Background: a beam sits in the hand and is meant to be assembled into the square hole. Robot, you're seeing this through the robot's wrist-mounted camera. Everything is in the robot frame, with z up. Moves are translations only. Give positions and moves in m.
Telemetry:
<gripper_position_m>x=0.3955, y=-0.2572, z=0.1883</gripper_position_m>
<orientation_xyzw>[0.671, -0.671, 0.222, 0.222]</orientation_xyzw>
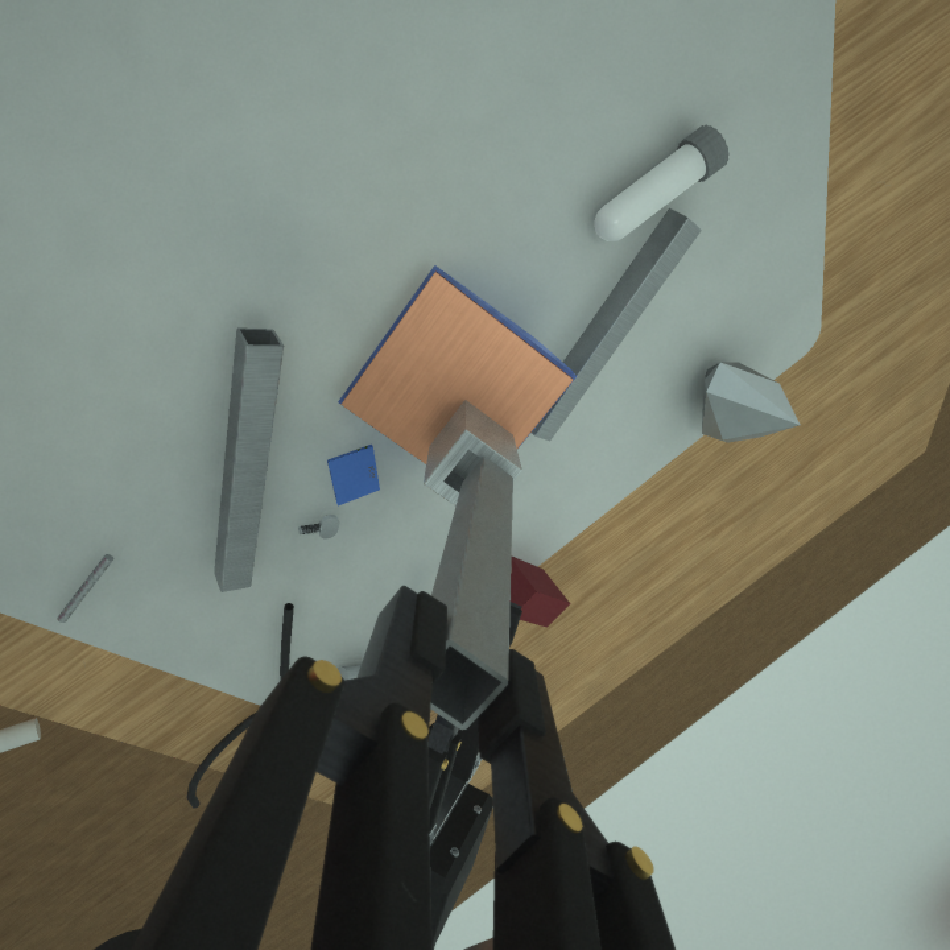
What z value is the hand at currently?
0.1883 m
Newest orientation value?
[0.671, -0.671, 0.222, 0.222]
